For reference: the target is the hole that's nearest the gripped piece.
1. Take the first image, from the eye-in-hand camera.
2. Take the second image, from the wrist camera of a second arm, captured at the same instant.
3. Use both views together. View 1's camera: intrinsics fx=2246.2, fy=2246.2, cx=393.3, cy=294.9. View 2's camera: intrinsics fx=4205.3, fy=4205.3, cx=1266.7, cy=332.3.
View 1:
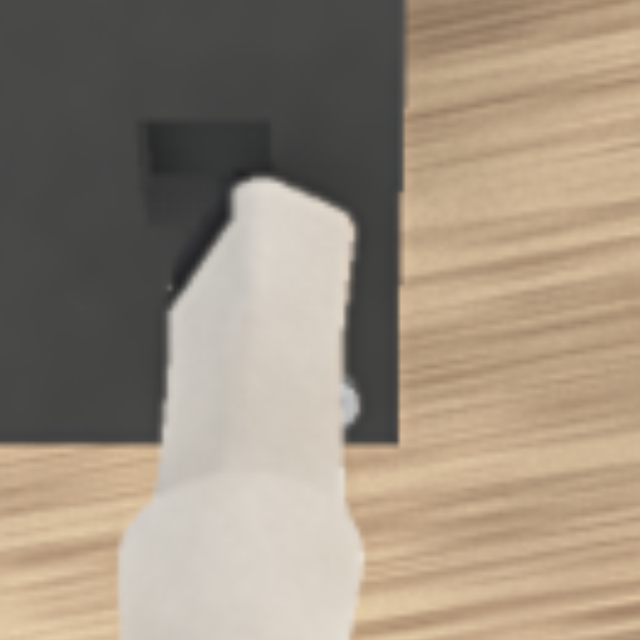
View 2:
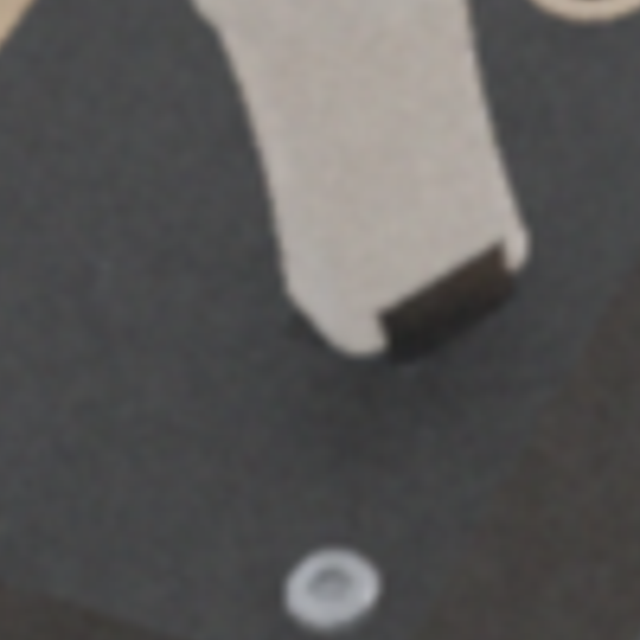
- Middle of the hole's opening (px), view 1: (206, 173)
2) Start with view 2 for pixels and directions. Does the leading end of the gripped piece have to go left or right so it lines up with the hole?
Left
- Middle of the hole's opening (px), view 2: (380, 300)
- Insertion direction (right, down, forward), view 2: [0.00, 0.62, 0.79]
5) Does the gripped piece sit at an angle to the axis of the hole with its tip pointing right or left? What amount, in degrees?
0°
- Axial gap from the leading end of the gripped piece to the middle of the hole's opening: 1.6 mm
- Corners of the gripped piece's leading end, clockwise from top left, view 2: (369, 319), (433, 281), (475, 327), (410, 365)
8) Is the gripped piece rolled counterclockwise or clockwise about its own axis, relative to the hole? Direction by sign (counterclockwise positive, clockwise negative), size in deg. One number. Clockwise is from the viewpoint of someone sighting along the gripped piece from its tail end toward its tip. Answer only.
-30
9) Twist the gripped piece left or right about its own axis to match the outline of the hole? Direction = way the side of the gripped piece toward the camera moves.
Right
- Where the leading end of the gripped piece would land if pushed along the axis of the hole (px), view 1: (265, 194)
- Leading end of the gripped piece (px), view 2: (422, 323)
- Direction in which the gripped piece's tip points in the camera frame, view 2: [0.00, 0.62, 0.79]
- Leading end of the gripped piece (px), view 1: (264, 208)
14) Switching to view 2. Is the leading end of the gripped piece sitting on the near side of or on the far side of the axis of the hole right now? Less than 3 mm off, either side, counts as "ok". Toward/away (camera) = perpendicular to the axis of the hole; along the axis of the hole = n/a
Near side
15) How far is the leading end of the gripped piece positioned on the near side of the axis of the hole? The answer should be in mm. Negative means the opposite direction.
3.9
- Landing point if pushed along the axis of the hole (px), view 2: (426, 339)
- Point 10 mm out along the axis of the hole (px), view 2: (353, 195)
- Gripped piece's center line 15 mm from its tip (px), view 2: (382, 163)
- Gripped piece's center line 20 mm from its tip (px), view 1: (251, 408)
